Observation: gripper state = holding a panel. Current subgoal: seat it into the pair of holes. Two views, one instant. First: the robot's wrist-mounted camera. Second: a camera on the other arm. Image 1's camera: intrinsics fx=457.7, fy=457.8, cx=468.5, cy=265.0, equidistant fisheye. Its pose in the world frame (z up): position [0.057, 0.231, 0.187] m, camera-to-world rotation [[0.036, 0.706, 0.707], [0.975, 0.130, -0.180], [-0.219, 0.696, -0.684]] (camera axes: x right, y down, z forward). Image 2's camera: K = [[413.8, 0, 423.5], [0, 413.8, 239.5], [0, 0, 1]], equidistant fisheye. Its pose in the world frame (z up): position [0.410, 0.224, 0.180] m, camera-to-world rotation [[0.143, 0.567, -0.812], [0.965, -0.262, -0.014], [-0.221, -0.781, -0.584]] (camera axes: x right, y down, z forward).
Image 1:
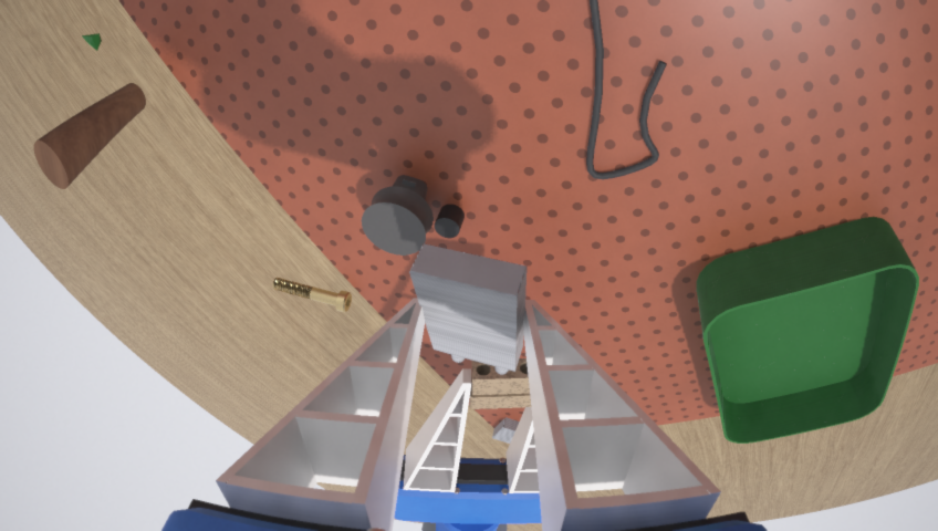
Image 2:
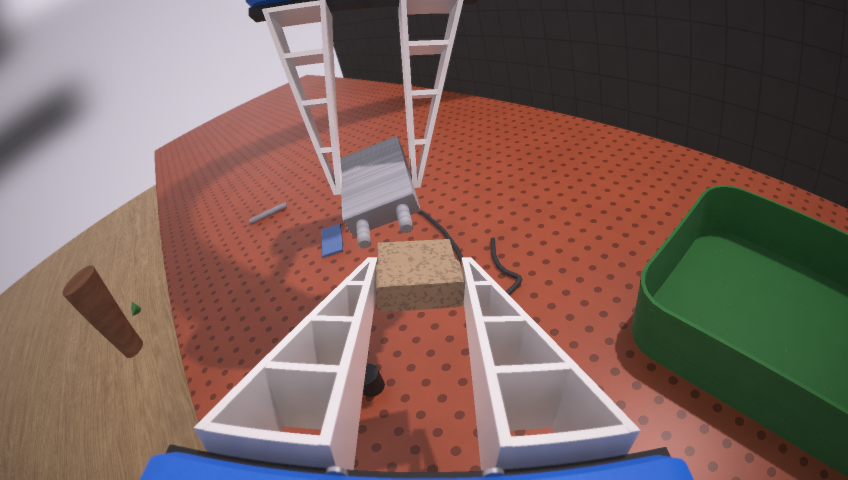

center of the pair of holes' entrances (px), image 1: (505, 368)
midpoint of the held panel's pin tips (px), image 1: (480, 362)
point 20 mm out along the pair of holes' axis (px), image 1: (507, 347)
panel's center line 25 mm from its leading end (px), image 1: (477, 339)
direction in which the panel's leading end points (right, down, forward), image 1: [0.08, 0.60, 0.80]
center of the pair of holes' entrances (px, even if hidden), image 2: (413, 250)
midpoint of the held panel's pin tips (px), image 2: (385, 236)
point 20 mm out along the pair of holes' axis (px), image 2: (410, 226)
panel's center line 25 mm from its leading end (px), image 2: (380, 205)
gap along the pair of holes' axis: 9.8 mm
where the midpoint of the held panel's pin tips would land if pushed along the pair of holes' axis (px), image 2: (386, 248)
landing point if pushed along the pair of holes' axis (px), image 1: (479, 372)
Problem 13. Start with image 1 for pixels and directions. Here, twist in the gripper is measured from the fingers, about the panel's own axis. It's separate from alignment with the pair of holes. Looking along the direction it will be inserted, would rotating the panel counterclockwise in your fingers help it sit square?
Yes
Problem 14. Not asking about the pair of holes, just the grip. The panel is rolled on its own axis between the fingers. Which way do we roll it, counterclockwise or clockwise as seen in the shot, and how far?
Counterclockwise, 17°
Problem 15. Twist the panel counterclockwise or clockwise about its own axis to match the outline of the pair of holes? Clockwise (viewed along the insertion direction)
counterclockwise
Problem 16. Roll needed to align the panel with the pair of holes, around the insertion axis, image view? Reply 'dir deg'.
ccw 20
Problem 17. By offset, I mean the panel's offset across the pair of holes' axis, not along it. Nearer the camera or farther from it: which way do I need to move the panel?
Farther from it.
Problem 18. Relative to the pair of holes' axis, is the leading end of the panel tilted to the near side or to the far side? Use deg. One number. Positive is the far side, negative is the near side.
+7
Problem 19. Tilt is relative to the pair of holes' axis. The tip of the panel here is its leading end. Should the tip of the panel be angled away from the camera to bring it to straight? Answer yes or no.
no
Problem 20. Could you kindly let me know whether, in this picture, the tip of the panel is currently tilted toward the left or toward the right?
The tip is tilted toward the right.
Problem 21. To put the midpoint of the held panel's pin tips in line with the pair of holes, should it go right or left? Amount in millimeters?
12.6 mm right
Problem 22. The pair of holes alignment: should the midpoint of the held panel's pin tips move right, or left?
right
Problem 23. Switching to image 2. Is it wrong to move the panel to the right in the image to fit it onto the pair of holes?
No
